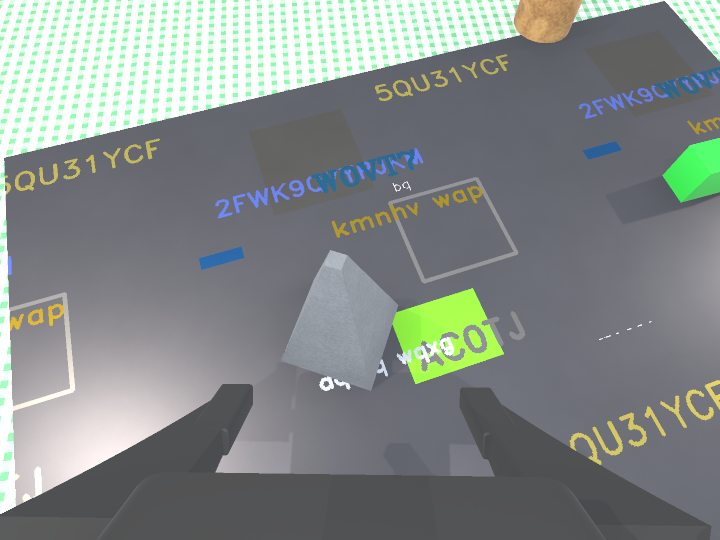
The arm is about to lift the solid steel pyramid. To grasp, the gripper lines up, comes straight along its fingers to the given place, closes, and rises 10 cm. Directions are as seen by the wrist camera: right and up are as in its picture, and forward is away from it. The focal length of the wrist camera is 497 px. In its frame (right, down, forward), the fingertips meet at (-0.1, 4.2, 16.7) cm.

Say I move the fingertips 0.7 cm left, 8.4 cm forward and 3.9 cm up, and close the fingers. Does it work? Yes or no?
No
